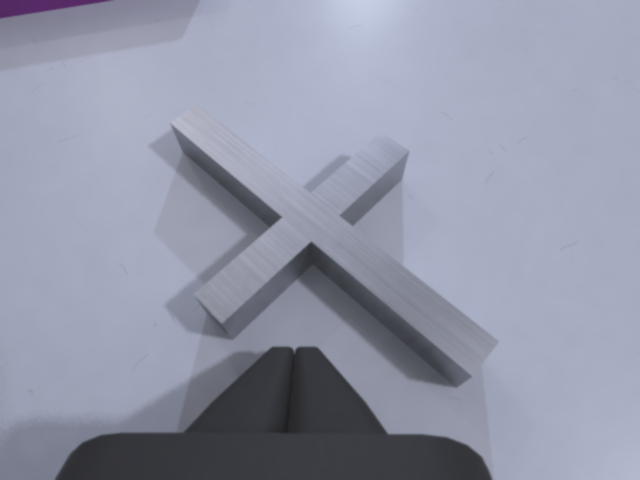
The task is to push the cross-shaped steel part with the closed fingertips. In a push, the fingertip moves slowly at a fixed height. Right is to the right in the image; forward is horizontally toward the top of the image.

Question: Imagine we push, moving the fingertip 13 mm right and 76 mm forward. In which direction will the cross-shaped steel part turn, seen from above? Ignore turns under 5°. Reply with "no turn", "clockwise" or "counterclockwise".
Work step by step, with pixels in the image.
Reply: The push goes from [295, 365] to [333, 172].
In the image, it goes mostly up.
The center of mass is at [311, 229].
The push's line passes right of the center of mass.
Pushing up, right of the center of mass, turns it counterclockwise.
Answer: counterclockwise
